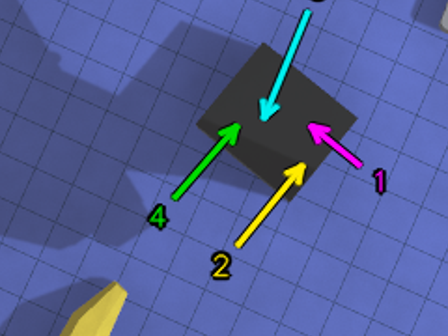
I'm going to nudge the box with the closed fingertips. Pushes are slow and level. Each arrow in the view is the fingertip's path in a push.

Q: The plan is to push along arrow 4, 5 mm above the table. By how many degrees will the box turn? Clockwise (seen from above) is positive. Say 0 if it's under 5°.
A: 21
